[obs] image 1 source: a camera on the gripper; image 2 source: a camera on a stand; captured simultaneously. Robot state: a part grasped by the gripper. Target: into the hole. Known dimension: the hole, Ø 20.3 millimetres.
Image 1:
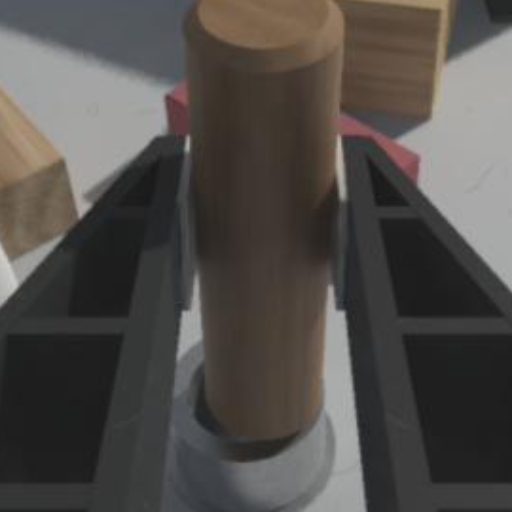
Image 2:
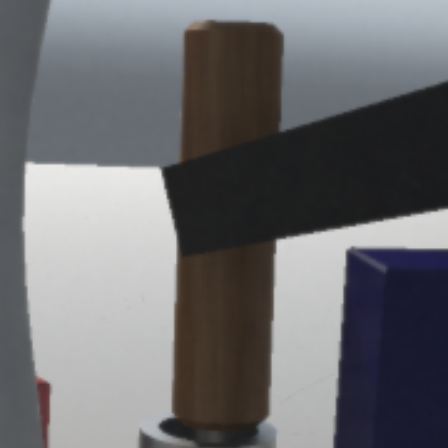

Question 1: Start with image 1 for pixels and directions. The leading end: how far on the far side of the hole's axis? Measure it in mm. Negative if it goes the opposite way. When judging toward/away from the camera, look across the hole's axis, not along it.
-2
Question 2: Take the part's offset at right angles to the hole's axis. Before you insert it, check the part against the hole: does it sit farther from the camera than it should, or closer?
Closer
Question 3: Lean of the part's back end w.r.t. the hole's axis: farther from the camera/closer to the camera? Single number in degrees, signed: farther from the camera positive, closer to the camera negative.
2
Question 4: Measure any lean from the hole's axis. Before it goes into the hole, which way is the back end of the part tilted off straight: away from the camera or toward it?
The back end is tilted 2° away from the camera.
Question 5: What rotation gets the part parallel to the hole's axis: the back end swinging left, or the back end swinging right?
left
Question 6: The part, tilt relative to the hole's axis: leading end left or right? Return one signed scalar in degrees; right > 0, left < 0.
-2
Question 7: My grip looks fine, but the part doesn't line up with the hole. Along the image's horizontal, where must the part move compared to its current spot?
To the left of it.
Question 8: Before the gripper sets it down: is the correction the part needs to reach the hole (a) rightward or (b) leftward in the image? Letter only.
b
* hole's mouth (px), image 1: [245, 391]
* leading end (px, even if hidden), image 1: [263, 396]
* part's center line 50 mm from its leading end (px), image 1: [263, 189]
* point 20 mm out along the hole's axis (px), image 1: [238, 321]
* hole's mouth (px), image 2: [208, 427]
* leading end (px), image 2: [220, 422]
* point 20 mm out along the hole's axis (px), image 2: [213, 330]
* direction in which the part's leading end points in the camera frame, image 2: [-0.04, 1.00, 0.07]
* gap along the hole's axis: 1 mm
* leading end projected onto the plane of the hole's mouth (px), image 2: [220, 424]
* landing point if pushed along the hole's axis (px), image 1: [263, 398]
